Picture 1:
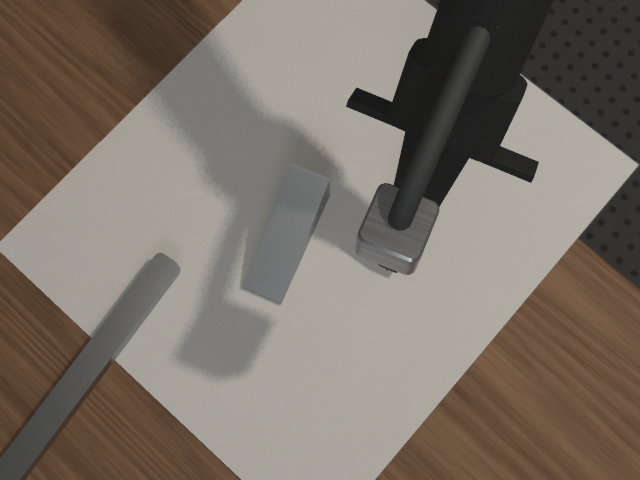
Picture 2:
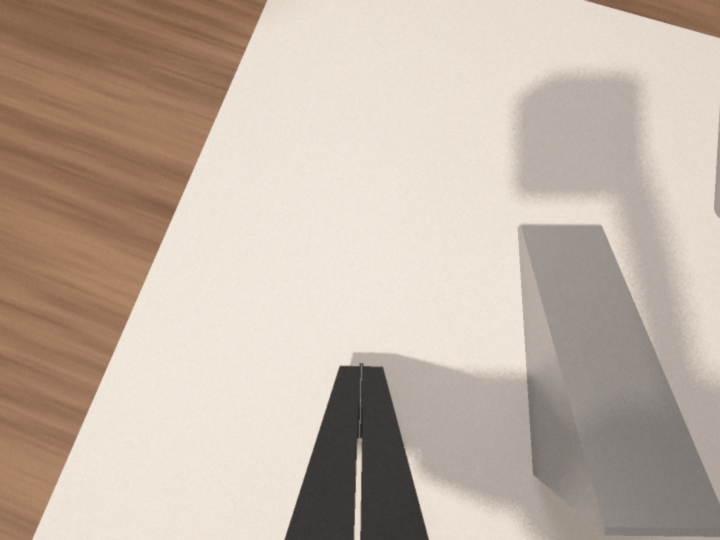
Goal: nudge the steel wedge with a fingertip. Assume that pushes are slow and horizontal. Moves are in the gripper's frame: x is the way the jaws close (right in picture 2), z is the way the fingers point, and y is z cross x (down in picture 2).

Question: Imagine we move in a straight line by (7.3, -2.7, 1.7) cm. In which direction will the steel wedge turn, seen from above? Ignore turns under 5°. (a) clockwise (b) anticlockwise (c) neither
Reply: a

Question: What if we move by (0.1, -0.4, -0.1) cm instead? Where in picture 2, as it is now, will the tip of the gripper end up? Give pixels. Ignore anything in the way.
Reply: (363, 371)
